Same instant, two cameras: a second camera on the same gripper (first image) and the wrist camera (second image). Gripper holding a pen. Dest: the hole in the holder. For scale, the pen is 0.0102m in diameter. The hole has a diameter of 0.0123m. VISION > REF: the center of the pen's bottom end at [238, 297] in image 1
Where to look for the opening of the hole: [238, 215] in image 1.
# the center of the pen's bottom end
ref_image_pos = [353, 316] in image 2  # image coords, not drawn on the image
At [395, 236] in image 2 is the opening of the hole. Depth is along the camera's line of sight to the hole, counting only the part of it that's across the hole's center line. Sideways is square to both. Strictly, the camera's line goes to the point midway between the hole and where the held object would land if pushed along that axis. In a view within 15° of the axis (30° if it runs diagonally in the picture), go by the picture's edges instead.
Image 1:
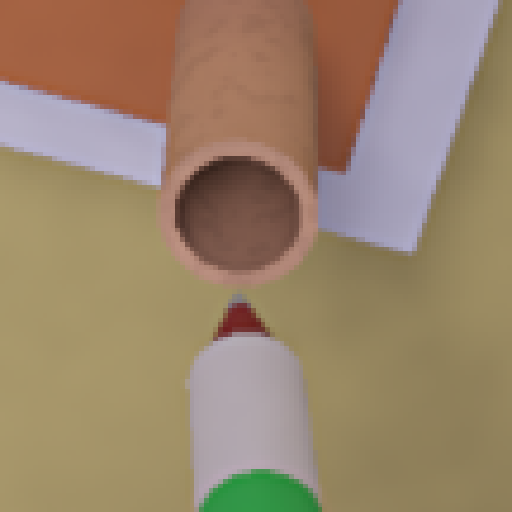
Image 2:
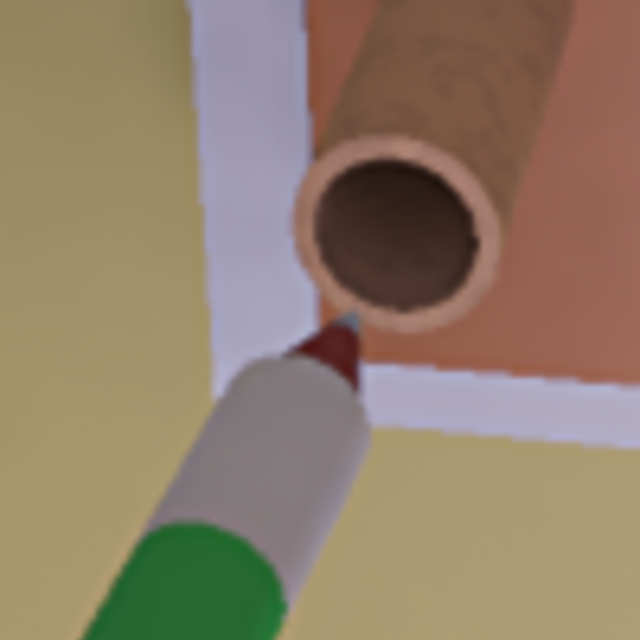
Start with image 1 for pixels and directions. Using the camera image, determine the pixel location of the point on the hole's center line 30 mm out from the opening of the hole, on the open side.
[231, 376]
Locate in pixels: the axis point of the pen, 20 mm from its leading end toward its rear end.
[249, 416]
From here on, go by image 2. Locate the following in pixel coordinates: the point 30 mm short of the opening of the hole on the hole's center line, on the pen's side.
[318, 446]
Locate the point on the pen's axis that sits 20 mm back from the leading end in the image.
[275, 462]
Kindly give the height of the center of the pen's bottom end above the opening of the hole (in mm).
14
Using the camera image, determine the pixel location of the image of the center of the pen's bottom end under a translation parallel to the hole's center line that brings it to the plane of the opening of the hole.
[388, 223]
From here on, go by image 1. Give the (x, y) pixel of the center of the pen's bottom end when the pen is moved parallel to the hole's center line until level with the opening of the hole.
[241, 225]
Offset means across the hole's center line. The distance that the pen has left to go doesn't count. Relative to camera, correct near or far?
Near
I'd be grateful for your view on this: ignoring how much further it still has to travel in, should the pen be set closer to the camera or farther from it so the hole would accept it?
closer
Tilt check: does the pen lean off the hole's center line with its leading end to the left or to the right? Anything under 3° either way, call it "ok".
left
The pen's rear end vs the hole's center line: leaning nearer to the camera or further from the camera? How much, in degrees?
1° further
